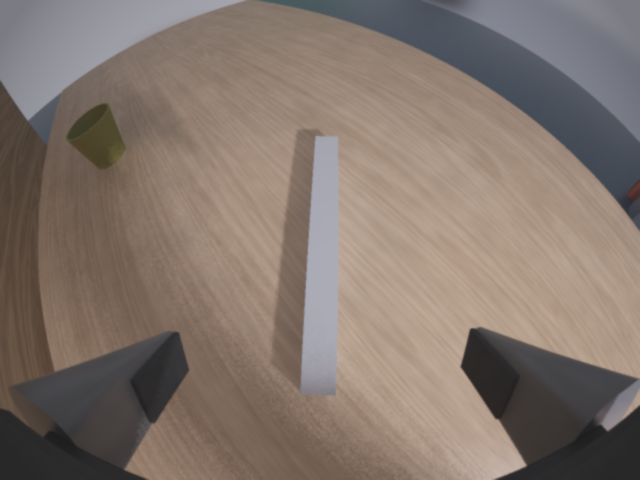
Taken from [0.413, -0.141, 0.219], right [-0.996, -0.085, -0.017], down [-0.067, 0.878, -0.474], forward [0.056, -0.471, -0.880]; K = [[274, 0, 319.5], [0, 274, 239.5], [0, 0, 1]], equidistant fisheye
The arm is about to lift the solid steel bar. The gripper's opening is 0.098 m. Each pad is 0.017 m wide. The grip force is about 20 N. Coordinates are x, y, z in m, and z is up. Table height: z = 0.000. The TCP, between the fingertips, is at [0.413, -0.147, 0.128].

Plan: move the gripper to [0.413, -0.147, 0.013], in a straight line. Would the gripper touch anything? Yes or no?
No
